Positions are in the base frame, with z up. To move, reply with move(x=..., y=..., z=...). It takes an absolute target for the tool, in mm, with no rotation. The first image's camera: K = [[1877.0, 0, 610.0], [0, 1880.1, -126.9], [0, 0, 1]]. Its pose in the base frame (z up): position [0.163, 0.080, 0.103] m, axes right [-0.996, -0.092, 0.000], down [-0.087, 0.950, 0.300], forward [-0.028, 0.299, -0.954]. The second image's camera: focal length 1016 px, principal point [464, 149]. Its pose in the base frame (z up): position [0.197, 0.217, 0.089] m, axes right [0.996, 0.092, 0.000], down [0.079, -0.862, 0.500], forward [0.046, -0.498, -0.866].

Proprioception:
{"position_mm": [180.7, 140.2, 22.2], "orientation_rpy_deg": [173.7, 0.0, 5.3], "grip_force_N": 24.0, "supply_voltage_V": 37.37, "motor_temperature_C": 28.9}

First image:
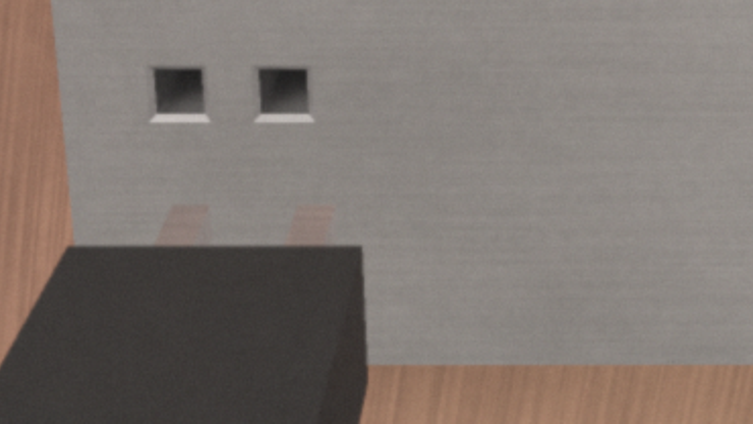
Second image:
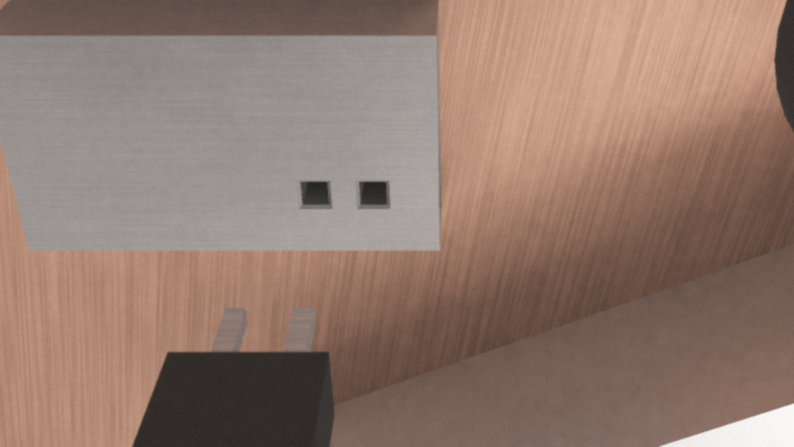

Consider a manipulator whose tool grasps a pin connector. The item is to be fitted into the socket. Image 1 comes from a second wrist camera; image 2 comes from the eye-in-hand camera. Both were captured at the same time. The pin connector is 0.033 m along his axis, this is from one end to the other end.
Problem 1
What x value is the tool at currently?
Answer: 180.7
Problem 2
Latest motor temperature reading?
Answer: 28.9 C
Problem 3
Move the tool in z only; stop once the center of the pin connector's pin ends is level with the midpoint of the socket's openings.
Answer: move(x=180.7, y=140.2, z=-1.4)
